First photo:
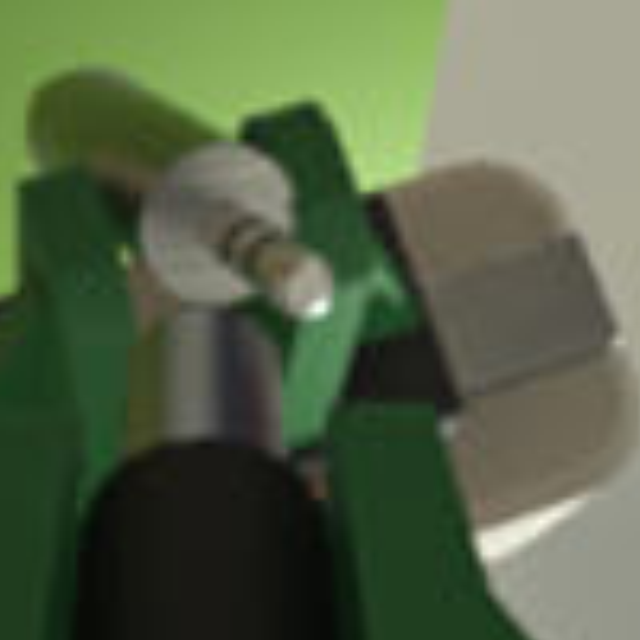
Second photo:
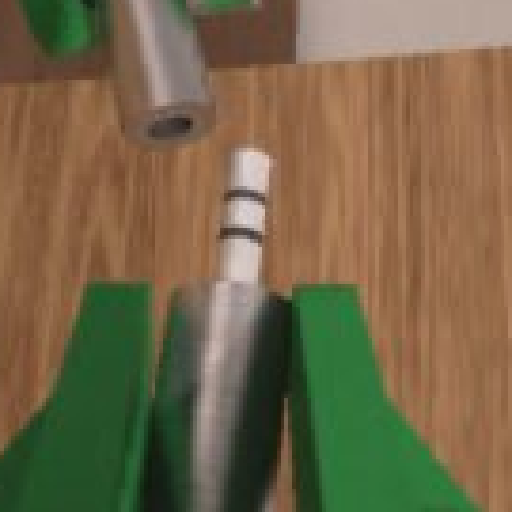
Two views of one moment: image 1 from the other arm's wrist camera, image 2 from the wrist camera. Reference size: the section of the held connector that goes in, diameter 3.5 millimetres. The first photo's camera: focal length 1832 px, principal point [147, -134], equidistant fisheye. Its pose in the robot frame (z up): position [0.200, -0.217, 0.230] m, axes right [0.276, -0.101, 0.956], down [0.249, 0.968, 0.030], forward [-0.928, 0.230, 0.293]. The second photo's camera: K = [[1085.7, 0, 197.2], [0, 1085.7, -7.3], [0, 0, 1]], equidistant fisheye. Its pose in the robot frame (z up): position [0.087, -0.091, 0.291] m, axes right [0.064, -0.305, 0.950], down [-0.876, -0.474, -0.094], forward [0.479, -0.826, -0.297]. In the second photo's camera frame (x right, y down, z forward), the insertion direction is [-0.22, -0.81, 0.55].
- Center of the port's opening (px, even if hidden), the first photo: [202, 375]
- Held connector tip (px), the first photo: [308, 288]
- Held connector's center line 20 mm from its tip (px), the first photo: [188, 202]
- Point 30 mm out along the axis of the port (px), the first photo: [200, 160]
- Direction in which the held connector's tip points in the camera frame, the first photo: [0.30, 0.06, -0.95]
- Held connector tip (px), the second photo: [250, 155]
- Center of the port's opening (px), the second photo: [170, 127]
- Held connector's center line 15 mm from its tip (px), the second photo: [230, 318]
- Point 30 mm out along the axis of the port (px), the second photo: [259, 478]
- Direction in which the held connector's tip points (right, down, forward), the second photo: [0.13, -0.77, 0.62]
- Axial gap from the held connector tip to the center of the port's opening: 2.9 mm
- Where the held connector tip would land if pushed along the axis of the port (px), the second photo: [242, 125]
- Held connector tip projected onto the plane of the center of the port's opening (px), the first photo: [311, 313]

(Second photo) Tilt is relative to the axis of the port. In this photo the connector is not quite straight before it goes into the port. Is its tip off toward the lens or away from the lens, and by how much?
Away from the lens, 8°

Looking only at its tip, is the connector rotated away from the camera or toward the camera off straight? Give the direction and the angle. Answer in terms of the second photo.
Away from the camera, 8°

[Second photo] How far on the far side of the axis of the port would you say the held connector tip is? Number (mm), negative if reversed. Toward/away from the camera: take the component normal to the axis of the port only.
3.2

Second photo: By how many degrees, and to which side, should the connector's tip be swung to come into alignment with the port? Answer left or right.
20 degrees, left

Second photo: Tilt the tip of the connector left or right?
Left

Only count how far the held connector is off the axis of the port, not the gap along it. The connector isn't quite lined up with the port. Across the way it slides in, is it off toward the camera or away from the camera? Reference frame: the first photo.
toward

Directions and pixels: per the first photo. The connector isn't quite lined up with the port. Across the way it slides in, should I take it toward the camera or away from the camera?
away

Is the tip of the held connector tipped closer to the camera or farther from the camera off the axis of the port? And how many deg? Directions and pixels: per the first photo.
8° closer

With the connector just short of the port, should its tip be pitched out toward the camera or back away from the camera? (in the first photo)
Back away from the camera

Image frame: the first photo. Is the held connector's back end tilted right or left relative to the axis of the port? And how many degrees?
19° left

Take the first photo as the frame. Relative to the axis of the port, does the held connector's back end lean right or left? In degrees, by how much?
19° left
